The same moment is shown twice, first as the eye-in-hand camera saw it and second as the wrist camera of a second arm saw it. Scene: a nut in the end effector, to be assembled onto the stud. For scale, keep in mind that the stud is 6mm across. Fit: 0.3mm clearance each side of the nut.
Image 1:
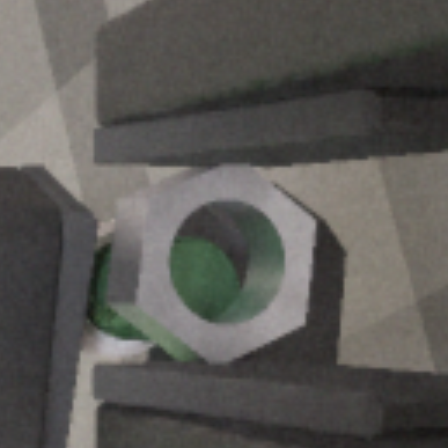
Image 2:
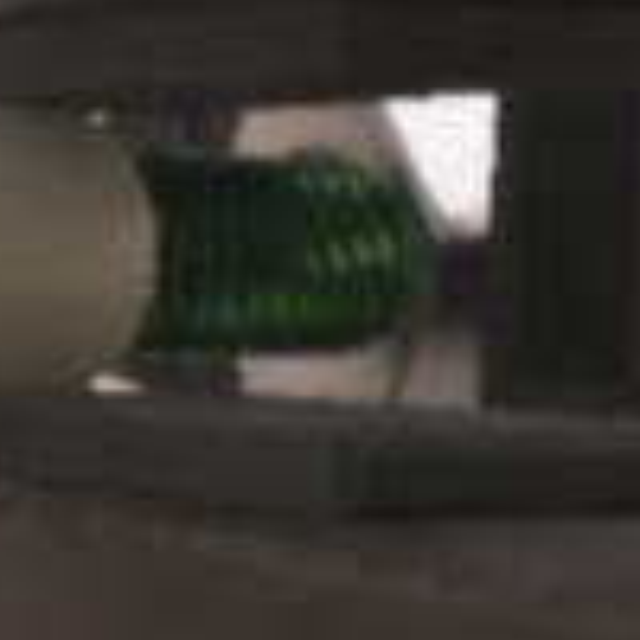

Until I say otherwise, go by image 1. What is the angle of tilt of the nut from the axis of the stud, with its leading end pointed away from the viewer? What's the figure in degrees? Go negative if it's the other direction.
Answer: 0
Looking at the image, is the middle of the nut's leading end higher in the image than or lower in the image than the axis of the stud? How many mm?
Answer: 2 mm higher
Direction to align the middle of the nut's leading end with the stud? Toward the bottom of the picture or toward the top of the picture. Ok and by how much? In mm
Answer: 2 mm down
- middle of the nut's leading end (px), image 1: (192, 262)
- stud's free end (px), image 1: (192, 290)
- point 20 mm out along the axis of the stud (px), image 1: (351, 294)
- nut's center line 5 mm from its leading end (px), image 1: (227, 262)
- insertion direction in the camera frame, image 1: [-0.41, 0.06, 0.91]
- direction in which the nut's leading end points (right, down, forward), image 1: [-0.40, 0.05, 0.91]
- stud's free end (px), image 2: (346, 258)
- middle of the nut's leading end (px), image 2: (313, 253)
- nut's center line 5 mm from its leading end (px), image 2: (429, 255)
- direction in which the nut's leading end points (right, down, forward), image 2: [-0.73, -0.06, -0.68]
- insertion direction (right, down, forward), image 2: [-0.73, -0.06, -0.68]
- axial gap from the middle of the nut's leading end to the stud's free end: 0 mm
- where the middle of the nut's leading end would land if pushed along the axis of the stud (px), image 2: (309, 253)
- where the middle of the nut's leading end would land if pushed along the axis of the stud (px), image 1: (190, 262)
